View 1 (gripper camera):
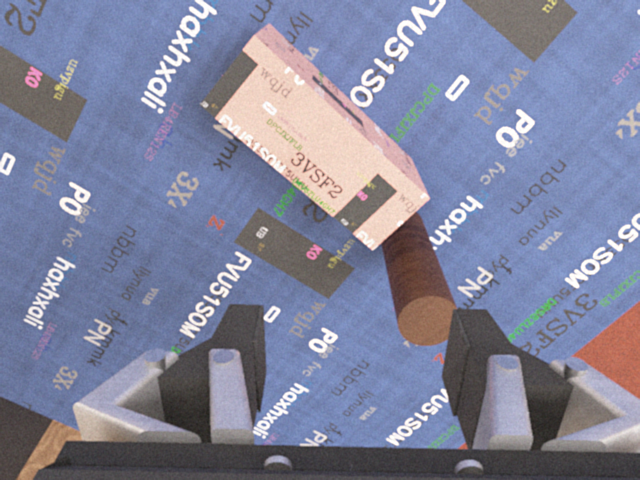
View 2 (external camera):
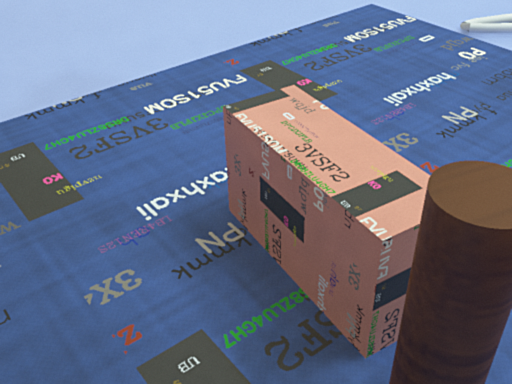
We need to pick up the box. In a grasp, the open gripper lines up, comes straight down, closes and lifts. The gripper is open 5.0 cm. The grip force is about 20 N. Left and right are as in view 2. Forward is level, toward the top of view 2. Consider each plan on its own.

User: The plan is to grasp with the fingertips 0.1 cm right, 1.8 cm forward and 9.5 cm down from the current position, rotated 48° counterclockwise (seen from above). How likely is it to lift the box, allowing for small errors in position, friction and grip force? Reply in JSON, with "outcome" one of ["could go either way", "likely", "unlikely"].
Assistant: {"outcome": "likely"}

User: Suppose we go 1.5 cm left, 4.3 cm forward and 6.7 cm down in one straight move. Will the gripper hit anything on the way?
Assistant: No.

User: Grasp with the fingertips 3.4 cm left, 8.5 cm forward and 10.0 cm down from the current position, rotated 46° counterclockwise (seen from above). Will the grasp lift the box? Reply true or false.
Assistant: false

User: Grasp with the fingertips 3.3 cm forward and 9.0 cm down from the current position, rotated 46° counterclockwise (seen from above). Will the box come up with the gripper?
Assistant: Yes.

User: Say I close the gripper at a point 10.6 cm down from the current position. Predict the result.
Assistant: A finger hits the box on the way in.

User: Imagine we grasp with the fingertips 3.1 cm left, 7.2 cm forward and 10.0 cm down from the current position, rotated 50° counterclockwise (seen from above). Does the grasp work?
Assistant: Yes

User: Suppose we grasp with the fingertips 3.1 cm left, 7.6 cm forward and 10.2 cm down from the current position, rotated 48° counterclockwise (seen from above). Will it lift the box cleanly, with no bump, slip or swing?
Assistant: Yes

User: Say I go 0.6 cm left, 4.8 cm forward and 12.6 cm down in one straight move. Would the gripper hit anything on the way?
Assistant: Yes.

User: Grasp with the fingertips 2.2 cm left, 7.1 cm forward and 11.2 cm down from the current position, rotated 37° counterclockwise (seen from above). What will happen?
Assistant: It's held firmly, and lifts cleanly.

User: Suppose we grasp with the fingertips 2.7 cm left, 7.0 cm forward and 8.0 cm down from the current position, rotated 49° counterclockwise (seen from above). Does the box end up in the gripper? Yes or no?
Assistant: No

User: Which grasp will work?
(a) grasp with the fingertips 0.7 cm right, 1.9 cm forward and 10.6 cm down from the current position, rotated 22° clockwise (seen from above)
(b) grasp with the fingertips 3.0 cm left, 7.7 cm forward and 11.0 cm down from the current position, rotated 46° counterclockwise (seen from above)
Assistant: (b)

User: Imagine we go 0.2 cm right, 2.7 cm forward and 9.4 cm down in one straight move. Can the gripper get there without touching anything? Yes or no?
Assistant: No

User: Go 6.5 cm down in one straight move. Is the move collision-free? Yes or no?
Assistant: Yes

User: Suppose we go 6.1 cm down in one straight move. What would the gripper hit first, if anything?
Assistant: Nothing
